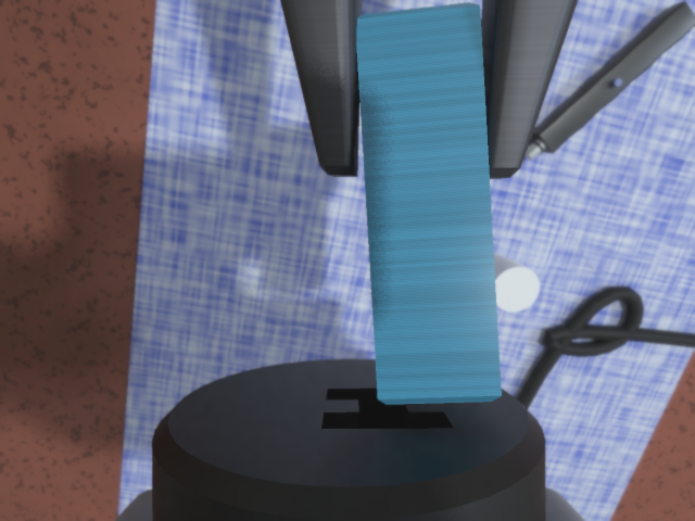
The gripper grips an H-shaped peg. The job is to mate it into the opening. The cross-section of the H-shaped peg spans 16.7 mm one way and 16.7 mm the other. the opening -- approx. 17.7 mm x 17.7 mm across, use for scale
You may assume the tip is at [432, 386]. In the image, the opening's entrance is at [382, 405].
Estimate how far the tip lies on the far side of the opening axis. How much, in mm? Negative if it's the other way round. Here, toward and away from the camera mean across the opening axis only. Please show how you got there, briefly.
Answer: Tip at [432, 386], opening at [382, 405]
Gap along the axis ≈ 2.5 mm
Pushed straight in, it lands at [433, 403]
Its miss has a component of 4.7 px away from the camera
Scale that way ≈ 2.19 px/mm
Offset = 4.7 / 2.19 = 2.1 mm
Answer: 2.1
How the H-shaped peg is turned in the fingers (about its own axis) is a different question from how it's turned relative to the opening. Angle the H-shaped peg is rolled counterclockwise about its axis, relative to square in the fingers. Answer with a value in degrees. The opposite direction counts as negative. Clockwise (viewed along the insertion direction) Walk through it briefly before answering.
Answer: Across its tip, its midline runs from [386, 388] to [480, 385]
Square in the fingers, that would run from [386, 388] to [480, 385]
So it's rolled about 0°
Answer: 0
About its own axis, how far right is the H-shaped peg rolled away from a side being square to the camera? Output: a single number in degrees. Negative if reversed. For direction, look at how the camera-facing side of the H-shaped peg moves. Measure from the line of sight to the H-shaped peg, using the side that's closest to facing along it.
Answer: 5
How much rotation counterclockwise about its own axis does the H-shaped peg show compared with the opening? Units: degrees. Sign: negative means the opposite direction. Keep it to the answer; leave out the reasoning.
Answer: -5
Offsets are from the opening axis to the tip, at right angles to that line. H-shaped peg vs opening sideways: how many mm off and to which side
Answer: 7.8 mm, right
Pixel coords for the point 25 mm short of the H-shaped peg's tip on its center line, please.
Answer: [423, 226]
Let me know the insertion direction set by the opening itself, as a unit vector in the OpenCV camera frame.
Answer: [0.00, 1.00, 0.01]
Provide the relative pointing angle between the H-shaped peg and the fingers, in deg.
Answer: 9 deg
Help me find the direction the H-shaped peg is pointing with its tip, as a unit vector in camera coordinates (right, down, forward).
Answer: [0.06, 1.00, 0.02]
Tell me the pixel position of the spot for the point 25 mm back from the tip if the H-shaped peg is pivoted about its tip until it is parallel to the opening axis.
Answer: [432, 226]
